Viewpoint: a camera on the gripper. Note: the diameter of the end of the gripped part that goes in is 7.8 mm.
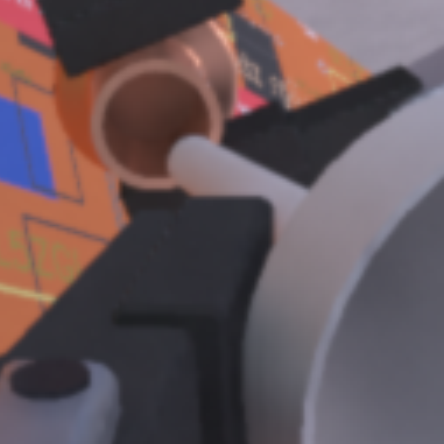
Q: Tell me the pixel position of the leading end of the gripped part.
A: [192, 162]
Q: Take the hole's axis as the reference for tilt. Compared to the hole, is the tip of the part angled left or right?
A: Left.
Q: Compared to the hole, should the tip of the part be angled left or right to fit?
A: Right.
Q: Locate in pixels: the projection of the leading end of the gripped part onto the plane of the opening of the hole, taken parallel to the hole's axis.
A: [182, 135]
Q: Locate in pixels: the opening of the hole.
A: [156, 125]
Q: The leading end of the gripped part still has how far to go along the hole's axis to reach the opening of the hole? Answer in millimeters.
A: Unclear when looking along the axis: probably 13 to 32 mm. A side view would help.
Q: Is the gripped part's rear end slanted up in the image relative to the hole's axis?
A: no
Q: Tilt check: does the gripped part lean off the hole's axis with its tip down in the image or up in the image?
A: up
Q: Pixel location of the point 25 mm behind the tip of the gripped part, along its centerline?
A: [283, 218]
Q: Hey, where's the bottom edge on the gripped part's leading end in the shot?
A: [193, 187]
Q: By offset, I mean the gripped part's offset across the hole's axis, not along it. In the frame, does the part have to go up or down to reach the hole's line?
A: It has to go up in the frame.
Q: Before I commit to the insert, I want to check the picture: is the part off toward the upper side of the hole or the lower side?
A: It's off toward the lower side in the picture.
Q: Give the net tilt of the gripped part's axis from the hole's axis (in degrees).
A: 17.0
